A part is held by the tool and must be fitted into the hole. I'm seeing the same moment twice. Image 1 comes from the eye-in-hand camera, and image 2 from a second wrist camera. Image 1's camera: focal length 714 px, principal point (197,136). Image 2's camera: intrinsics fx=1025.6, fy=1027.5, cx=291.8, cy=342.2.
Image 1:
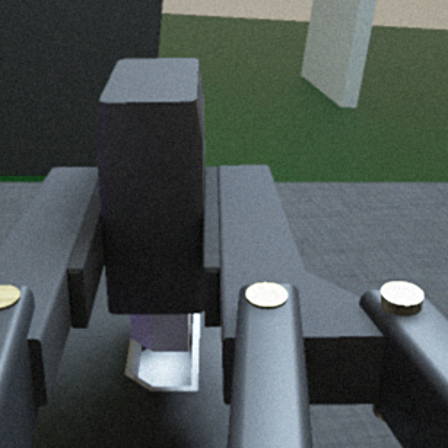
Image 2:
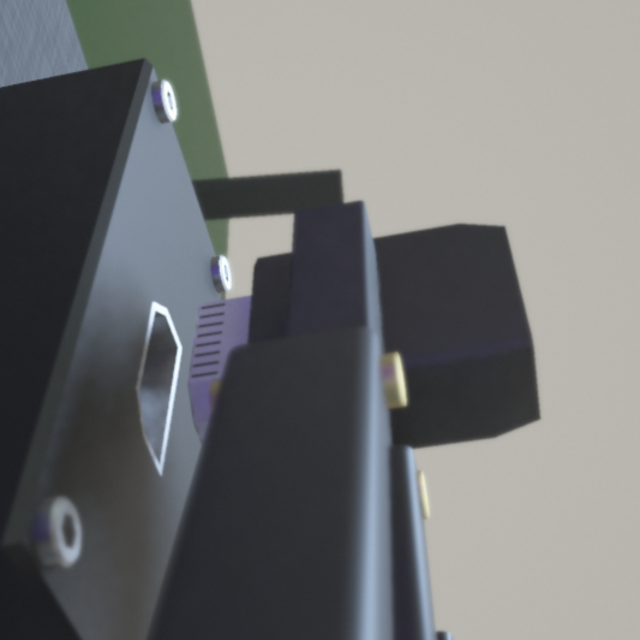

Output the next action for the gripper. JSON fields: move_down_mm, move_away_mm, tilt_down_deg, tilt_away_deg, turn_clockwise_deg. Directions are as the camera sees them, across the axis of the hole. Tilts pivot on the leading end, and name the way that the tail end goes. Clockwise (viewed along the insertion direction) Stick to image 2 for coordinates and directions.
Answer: {"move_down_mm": 0.1, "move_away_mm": -0.2, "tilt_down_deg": 0, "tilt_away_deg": 0, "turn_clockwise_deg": 0}
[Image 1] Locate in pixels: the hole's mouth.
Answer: (164,342)
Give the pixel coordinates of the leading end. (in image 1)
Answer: (163,311)
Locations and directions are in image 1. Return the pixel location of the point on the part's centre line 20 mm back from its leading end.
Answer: (159,211)
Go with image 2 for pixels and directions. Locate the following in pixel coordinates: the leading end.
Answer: (203,368)
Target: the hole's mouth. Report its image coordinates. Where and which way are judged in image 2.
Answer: (158,376)
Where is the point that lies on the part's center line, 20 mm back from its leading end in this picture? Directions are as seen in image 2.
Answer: (345,346)
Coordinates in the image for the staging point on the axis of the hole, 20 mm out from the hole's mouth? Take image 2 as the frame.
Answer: (299,354)
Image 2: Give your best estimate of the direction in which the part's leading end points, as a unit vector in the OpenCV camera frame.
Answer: [-0.98, 0.15, 0.16]
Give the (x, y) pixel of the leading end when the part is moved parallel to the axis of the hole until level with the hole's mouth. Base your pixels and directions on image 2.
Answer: (158,375)
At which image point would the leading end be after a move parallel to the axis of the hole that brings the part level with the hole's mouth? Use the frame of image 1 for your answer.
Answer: (164,341)
